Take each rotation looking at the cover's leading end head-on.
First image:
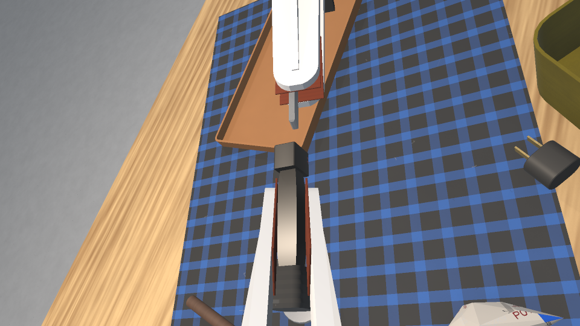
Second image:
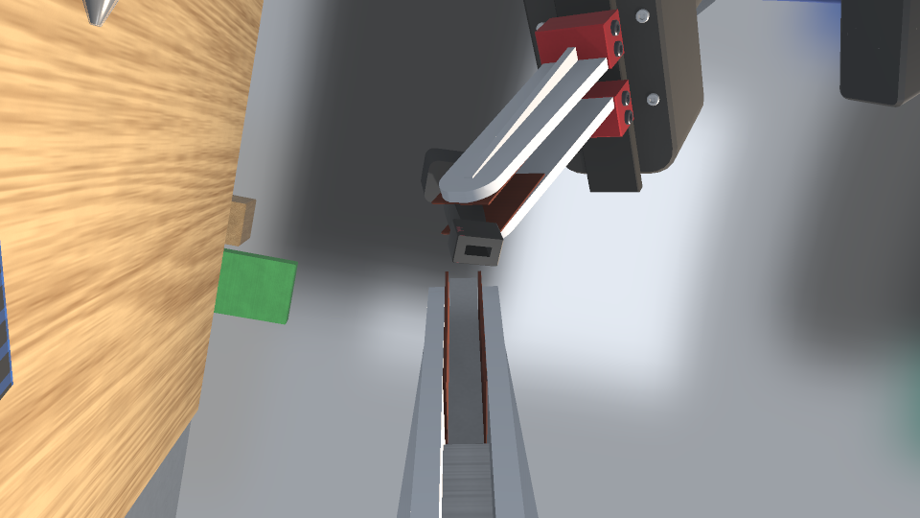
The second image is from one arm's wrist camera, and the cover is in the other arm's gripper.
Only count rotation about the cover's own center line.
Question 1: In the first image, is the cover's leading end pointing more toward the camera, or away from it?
away

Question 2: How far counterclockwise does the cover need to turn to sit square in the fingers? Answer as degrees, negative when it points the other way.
26

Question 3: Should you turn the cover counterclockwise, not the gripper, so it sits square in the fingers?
yes
